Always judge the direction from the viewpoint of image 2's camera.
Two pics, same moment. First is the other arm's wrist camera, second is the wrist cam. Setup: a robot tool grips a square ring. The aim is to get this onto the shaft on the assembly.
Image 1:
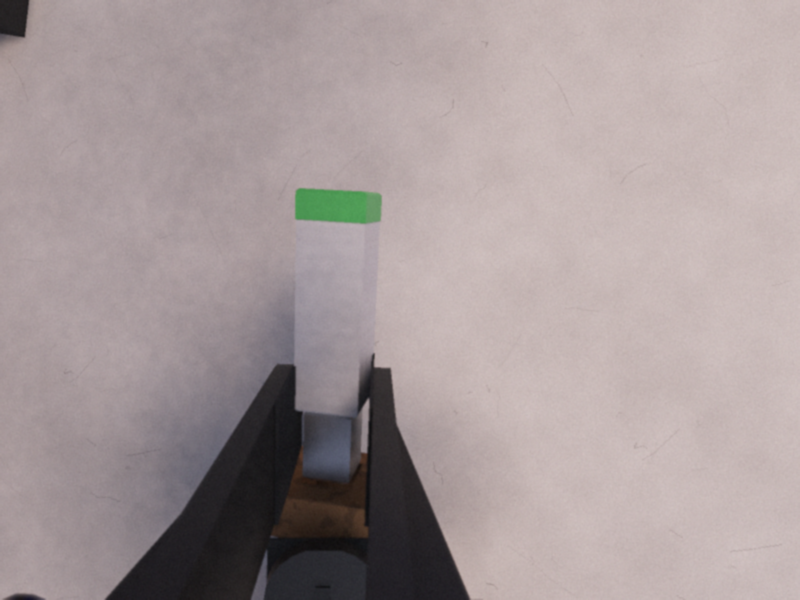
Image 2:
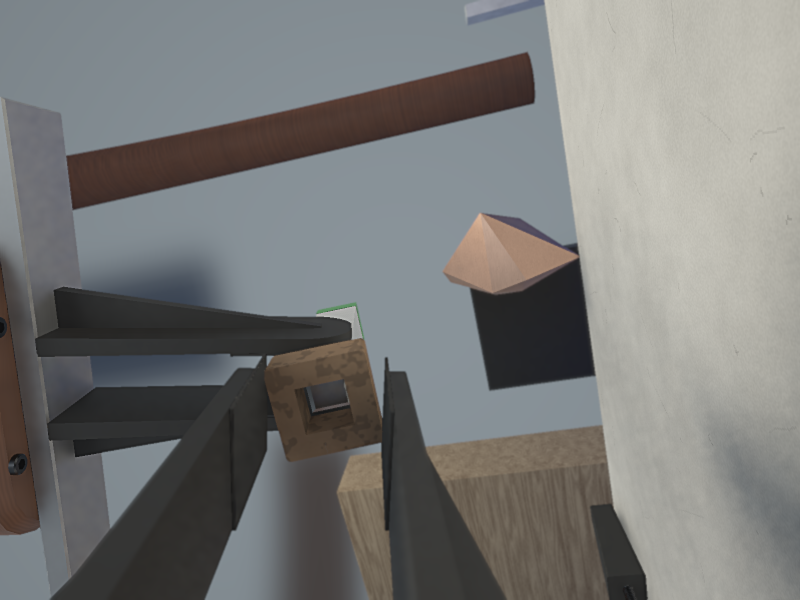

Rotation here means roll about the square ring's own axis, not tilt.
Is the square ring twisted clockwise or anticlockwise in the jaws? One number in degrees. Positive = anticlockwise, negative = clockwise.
14
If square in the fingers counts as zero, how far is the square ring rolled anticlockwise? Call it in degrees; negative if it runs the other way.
14
